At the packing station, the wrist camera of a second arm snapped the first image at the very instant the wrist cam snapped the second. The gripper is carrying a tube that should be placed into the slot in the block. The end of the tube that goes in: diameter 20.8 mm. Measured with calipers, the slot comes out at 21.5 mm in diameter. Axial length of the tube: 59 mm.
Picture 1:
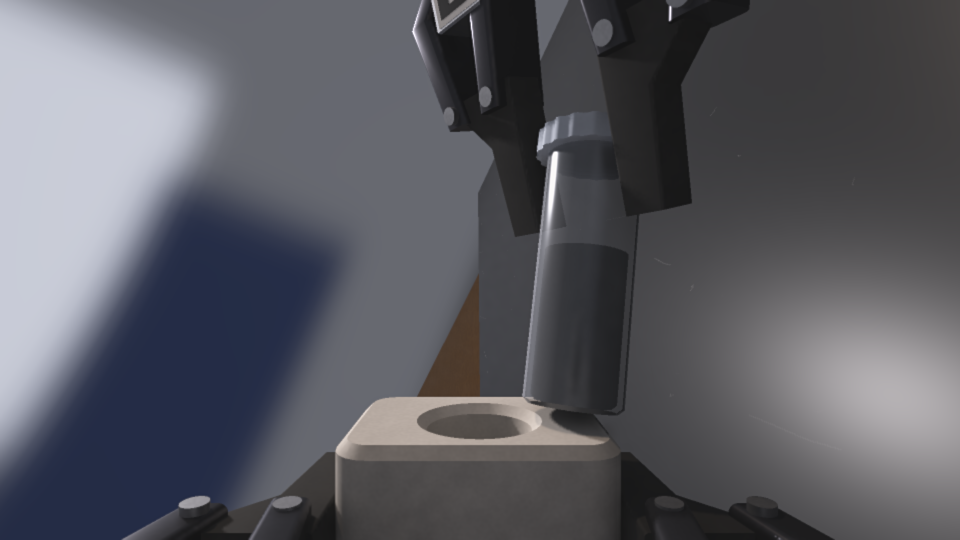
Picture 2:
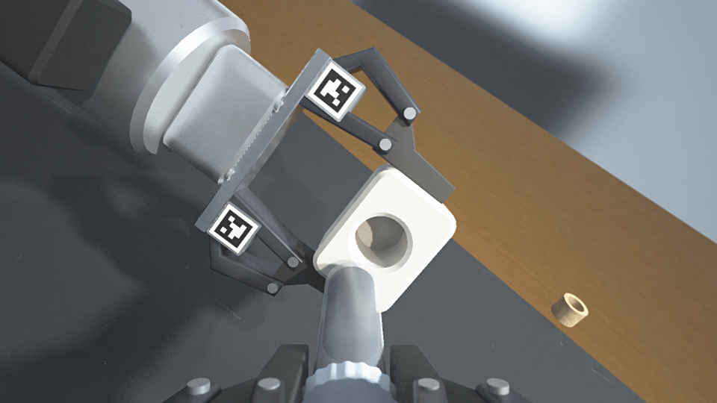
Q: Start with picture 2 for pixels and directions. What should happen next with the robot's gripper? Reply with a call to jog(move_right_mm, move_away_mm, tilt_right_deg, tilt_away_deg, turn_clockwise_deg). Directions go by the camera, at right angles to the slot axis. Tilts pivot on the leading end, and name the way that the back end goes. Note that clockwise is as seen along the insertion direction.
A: jog(9.5, -16.7, -4, -11, 0)
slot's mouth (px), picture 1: (479, 418)
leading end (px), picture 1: (572, 407)
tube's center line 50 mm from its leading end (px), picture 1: (593, 177)
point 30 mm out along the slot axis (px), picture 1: (479, 272)
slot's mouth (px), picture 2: (380, 243)
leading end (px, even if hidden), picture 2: (351, 283)
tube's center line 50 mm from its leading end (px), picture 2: (349, 386)
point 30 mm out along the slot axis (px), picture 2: (380, 271)
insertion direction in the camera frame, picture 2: [0.06, -0.18, 0.98]
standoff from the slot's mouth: 2.0 mm
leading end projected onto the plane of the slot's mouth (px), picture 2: (352, 281)
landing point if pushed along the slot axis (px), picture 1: (572, 417)
